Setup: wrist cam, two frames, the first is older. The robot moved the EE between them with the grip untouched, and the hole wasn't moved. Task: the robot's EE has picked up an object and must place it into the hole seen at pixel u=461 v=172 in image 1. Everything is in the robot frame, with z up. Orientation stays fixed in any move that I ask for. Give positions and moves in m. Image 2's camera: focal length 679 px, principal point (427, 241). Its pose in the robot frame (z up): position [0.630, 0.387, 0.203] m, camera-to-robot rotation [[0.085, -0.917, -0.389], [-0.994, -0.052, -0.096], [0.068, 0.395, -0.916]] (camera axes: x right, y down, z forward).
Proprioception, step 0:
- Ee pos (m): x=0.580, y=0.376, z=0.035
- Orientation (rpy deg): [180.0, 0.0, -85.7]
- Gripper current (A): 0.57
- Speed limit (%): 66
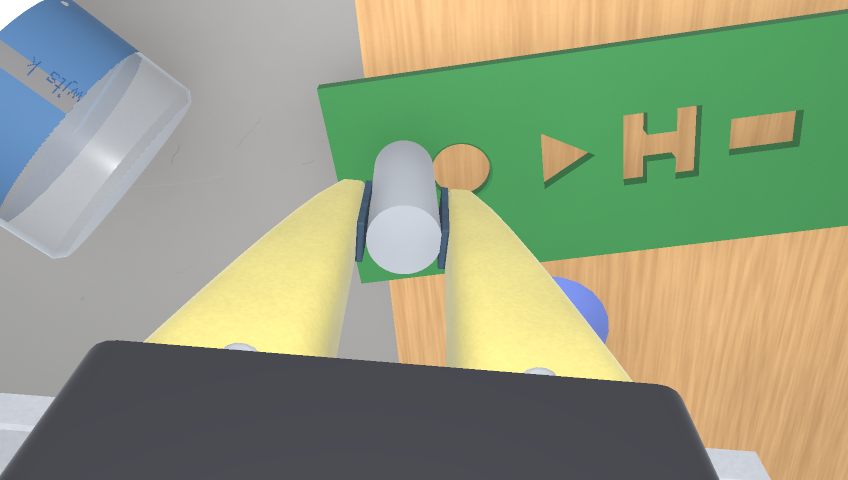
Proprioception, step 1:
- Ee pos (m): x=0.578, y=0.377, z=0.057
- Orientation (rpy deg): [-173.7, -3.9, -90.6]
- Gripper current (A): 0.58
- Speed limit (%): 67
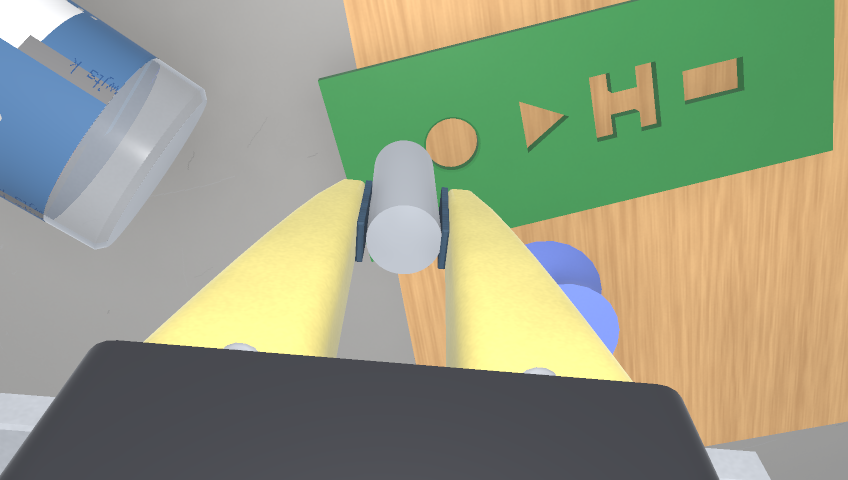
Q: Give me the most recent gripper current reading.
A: 0.58 A
